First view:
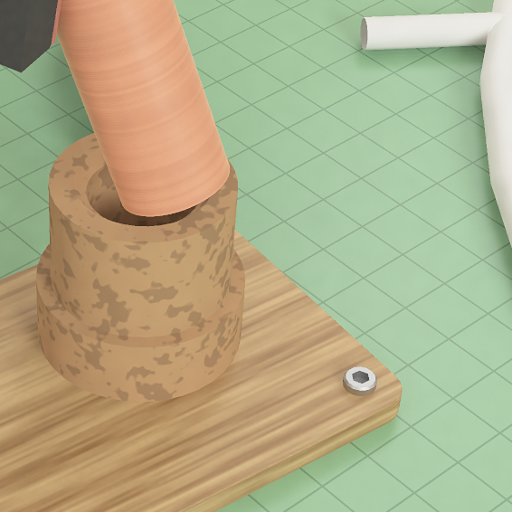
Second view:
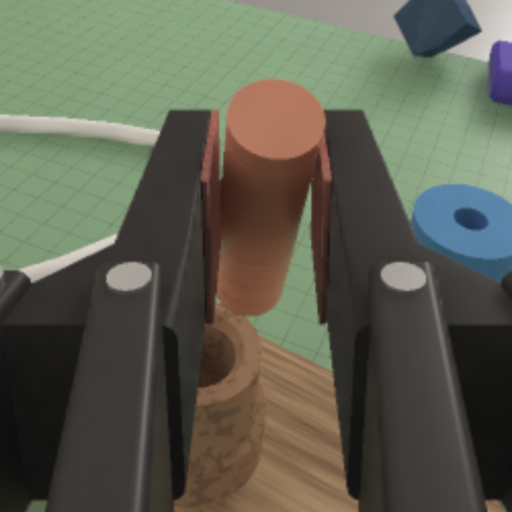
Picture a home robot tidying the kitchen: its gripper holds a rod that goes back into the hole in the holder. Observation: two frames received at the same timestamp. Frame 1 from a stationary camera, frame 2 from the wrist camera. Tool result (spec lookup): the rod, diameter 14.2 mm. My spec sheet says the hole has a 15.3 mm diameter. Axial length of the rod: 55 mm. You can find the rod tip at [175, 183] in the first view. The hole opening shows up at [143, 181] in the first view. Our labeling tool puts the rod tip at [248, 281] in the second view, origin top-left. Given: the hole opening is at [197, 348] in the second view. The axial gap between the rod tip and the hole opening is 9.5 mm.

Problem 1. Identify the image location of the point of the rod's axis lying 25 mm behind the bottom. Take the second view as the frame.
[259, 220]
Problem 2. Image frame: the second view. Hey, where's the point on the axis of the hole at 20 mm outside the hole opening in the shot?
[200, 271]
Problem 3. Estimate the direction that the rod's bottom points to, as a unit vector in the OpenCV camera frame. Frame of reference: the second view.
[-0.09, 0.65, 0.76]
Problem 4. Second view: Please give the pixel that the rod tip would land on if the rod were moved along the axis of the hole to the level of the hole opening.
[246, 316]
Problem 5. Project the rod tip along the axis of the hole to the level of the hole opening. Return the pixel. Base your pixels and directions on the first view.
[172, 241]
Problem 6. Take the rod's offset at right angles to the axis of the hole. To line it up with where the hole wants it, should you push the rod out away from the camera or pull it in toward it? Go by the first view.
Push out
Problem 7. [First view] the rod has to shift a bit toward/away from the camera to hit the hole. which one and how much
away, 12.2 mm
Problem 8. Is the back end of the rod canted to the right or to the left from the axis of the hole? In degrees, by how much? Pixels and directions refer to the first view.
20 deg left
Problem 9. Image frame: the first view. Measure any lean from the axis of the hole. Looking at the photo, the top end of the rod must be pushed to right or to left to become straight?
right
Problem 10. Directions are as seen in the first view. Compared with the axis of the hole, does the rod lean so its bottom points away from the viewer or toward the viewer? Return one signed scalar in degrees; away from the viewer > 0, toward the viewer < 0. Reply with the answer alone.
-8
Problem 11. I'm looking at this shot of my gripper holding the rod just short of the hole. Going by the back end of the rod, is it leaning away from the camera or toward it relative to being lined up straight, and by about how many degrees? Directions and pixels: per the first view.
Away from the camera, 8°
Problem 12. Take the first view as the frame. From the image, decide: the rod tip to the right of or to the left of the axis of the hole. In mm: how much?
4.1 mm right
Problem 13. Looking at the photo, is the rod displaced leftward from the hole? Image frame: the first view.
No
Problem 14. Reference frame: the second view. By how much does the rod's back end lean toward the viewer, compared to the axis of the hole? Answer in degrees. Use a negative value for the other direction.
21
